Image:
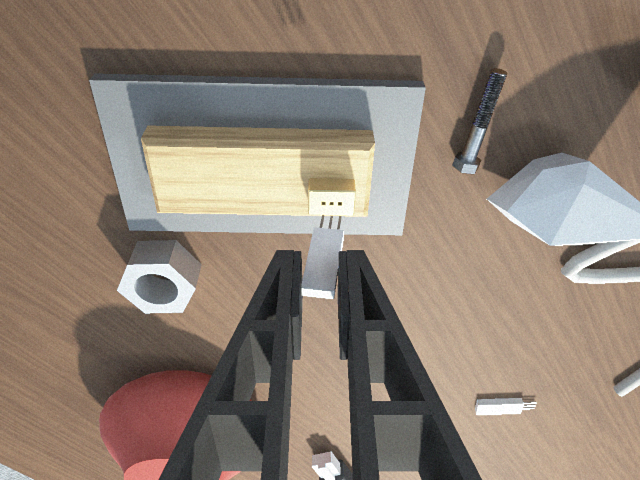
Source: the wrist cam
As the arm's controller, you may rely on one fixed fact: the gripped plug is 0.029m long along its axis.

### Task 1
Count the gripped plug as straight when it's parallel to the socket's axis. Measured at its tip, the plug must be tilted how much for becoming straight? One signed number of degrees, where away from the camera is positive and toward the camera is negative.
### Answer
+6°
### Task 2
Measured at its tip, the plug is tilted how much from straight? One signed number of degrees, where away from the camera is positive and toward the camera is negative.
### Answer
-6°
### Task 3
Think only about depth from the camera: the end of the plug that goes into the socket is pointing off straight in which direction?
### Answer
Toward the camera
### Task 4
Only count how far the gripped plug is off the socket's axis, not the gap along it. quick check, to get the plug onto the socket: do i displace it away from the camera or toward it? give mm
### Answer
away from the camera, 1 mm
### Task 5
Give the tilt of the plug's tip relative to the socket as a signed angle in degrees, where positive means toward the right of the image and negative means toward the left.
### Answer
+8°
